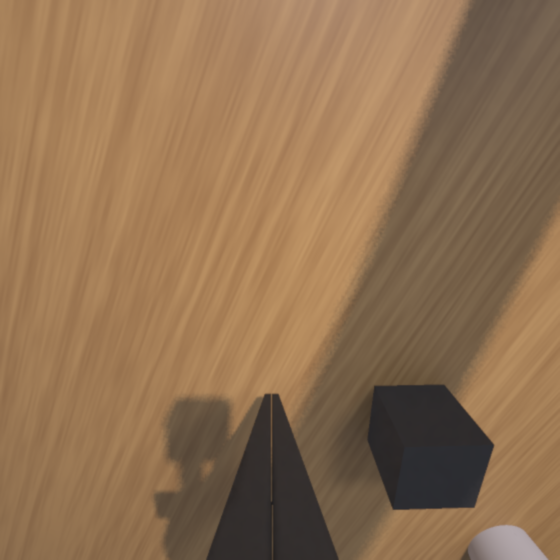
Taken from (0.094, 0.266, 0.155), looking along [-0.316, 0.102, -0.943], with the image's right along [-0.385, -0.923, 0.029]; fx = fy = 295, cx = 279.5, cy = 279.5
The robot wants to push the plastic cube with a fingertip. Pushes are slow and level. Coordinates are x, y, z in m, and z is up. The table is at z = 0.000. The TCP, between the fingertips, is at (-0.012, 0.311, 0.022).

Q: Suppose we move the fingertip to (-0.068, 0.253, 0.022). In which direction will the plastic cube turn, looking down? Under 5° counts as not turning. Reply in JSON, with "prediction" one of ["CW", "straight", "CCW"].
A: {"prediction": "straight"}

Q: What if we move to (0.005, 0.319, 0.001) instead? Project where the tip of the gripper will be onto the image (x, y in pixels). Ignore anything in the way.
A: (248, 356)

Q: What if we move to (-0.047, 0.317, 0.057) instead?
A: (288, 507)

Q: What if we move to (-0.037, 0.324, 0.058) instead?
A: (267, 501)

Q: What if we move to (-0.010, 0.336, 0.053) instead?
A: (218, 459)

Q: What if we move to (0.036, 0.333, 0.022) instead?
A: (192, 342)

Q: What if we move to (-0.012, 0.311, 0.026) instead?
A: (271, 402)
